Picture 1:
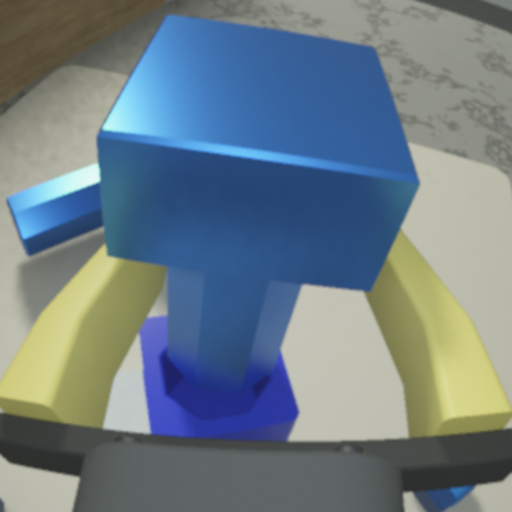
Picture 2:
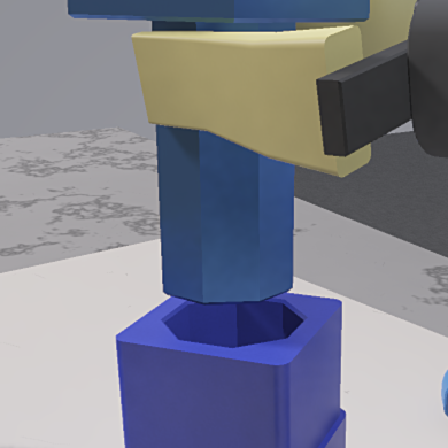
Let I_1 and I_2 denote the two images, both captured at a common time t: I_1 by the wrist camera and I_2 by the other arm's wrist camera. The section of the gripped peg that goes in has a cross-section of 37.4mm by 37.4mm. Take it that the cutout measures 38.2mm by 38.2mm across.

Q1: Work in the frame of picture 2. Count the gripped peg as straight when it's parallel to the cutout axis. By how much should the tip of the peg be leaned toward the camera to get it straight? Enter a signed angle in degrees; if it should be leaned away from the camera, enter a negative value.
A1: -3°

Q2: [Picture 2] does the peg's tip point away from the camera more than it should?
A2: no
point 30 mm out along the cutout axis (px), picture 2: (231, 219)
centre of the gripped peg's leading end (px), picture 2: (226, 285)
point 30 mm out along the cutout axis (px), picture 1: (216, 324)
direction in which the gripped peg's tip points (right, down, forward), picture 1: [-0.14, 0.74, 0.66]
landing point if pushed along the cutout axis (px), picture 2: (227, 313)
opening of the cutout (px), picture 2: (234, 318)

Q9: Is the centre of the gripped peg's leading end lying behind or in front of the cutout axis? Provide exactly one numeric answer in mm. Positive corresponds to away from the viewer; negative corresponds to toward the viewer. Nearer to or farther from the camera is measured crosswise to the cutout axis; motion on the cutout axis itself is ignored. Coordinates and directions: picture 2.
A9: 4

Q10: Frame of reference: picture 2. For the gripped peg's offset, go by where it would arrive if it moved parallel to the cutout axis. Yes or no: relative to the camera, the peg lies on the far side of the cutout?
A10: Yes
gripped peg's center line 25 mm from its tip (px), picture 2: (225, 202)
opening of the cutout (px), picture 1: (214, 368)
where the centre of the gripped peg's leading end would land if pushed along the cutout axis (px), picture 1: (221, 358)

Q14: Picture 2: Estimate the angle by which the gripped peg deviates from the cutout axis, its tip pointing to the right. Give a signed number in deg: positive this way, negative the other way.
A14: -1
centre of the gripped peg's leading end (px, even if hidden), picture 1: (222, 346)
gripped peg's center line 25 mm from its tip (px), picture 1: (228, 307)
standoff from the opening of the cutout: 9 mm

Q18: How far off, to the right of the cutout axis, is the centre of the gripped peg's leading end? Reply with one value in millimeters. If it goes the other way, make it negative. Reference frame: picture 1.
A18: 2
